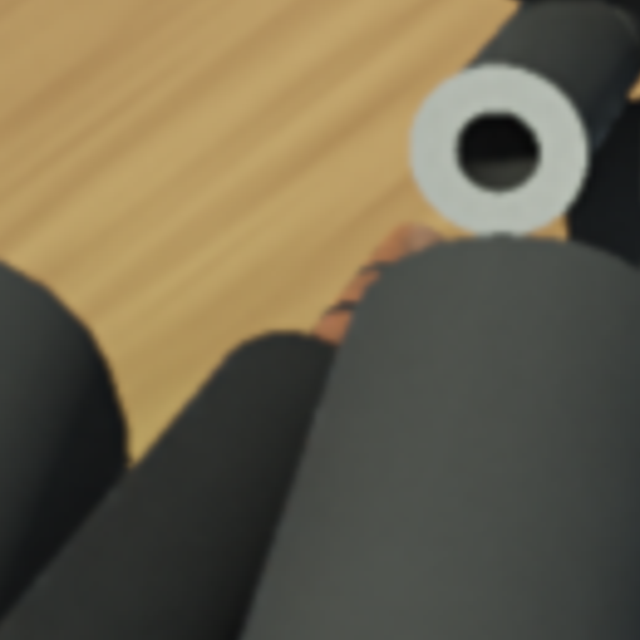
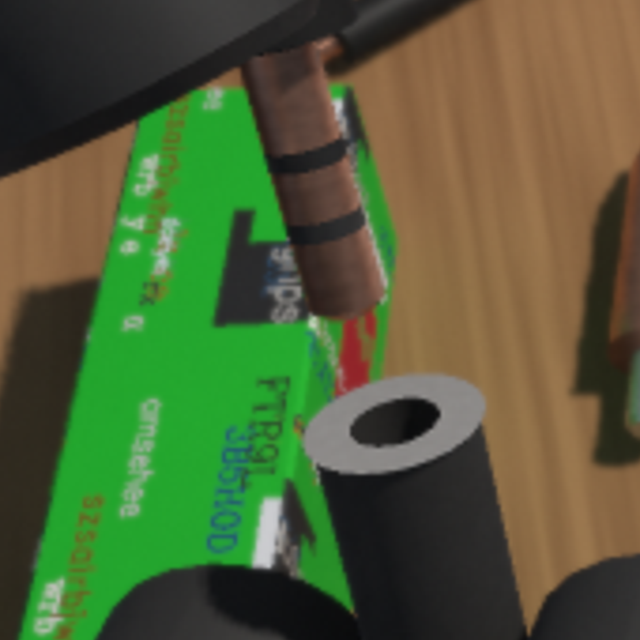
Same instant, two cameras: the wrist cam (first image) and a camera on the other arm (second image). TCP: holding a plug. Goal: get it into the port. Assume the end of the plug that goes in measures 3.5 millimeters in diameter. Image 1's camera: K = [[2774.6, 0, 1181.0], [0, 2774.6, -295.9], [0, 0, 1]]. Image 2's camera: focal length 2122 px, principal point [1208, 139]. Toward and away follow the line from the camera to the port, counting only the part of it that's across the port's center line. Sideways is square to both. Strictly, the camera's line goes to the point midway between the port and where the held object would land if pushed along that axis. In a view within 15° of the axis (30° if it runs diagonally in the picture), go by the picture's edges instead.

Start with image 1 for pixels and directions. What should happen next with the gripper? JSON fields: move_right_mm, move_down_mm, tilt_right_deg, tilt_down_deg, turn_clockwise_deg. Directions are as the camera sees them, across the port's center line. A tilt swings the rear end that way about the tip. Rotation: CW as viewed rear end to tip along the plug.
{"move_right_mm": 2.6, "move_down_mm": -3.4, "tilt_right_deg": 6, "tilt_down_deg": -8, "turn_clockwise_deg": 0}
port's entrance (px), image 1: [498, 151]
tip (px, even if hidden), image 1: [421, 252]
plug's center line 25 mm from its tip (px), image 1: [180, 571]
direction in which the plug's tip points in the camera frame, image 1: [0.09, -0.28, 0.95]
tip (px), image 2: [350, 311]
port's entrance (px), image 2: [395, 422]
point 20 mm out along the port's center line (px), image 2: [303, 38]
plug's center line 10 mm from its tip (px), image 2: [294, 115]
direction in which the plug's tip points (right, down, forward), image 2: [0.12, 0.94, 0.33]
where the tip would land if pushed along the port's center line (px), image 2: [367, 382]
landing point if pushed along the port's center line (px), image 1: [444, 221]
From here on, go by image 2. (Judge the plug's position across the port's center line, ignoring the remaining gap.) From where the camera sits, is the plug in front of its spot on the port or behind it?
behind
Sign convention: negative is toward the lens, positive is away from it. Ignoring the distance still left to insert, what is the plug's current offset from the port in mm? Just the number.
4
